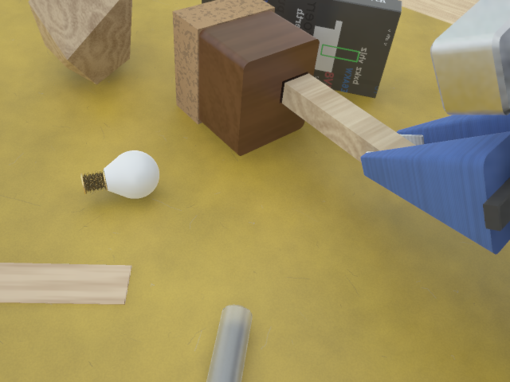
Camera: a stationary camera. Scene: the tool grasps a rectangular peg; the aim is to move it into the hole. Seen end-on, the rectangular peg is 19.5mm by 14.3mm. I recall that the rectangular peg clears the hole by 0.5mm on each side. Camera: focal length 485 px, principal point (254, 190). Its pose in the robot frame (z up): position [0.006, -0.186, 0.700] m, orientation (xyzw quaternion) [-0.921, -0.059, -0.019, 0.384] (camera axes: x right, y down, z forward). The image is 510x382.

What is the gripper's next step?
It's lined up and straight, so slide it straight in.
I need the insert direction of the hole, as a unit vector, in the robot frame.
[-0.70, 0.72, 0.00]
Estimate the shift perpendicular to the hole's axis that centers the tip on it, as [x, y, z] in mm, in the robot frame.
[0.0, 0.0, -0.2]
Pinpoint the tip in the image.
(294, 87)
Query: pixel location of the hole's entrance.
(293, 87)
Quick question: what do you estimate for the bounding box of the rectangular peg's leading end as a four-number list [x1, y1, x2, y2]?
[282, 74, 305, 100]
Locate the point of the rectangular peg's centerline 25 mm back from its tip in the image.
(322, 107)
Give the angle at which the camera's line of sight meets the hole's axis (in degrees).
54.8
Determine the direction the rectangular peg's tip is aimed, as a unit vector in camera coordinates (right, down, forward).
[-0.63, -0.58, 0.52]
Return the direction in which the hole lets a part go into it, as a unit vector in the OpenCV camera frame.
[-0.62, -0.59, 0.52]
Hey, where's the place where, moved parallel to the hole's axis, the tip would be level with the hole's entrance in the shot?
(293, 87)
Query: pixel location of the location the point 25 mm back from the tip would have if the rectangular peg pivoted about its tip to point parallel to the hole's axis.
(322, 108)
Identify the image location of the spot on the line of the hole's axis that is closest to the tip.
(294, 87)
